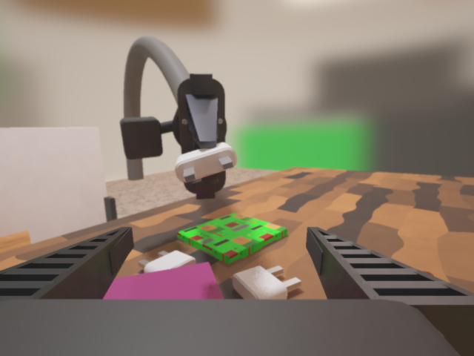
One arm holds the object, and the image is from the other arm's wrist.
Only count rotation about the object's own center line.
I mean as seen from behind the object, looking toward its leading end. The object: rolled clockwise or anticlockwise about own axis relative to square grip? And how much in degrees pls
clockwise, 15.2 degrees
